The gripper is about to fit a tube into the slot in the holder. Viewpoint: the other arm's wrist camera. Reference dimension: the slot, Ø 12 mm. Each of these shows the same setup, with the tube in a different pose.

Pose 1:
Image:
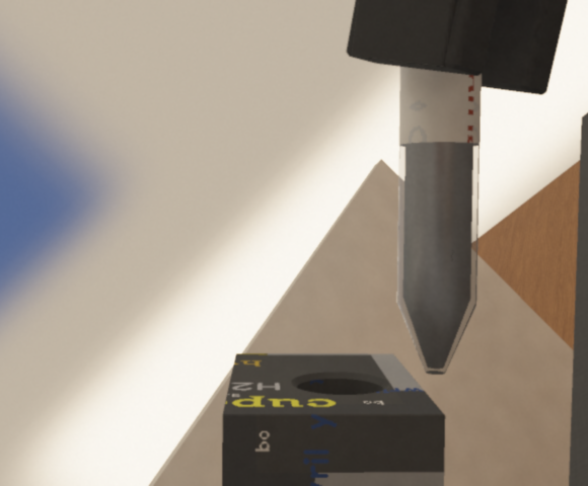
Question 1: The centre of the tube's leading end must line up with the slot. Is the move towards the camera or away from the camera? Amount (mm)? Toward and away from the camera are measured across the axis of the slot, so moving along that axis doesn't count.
5.8 mm towards
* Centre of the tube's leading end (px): [435, 372]
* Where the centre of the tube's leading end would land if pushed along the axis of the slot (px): [435, 376]
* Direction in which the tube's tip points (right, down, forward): [-0.01, 1.00, 0.05]

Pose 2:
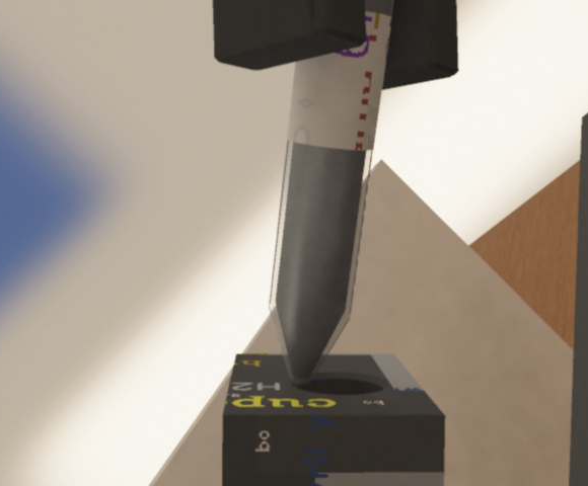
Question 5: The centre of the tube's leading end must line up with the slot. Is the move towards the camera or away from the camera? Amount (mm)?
1.1 mm away
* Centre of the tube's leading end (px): [300, 380]
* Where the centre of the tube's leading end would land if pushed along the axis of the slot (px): [300, 383]
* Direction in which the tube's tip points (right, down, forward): [-0.11, 0.97, 0.21]

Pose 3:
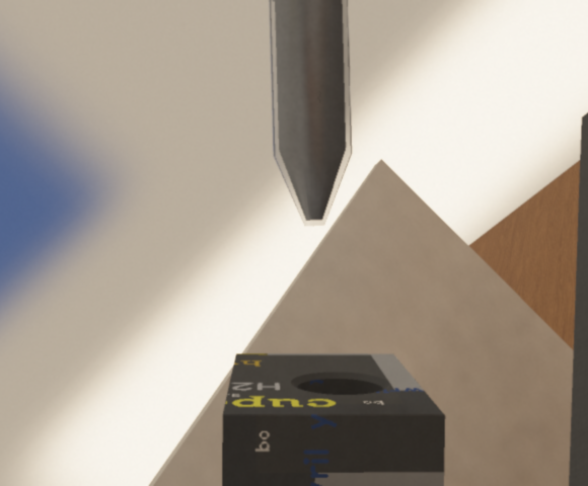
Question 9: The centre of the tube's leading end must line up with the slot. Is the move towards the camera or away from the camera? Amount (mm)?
3.3 mm towards
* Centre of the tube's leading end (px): [314, 226]
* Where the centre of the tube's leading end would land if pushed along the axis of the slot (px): [313, 376]
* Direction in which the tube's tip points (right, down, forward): [0.03, 1.00, 0.03]
